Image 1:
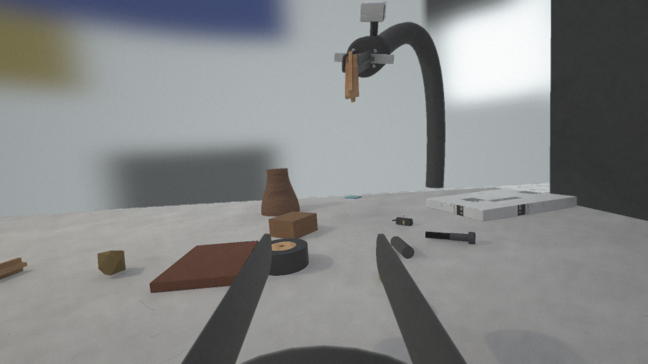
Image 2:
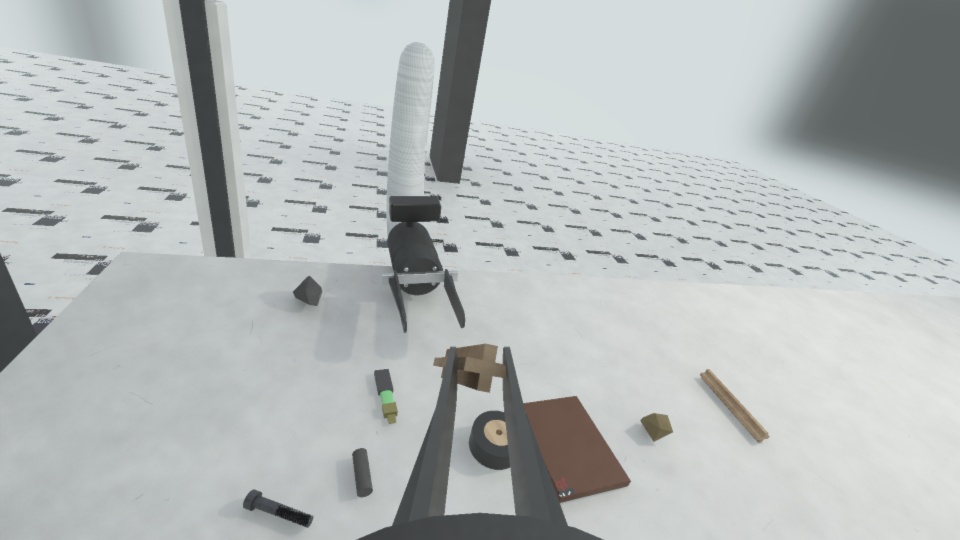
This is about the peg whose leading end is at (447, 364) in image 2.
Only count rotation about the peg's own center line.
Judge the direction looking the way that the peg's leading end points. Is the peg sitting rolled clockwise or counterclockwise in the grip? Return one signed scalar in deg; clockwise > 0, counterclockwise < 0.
11
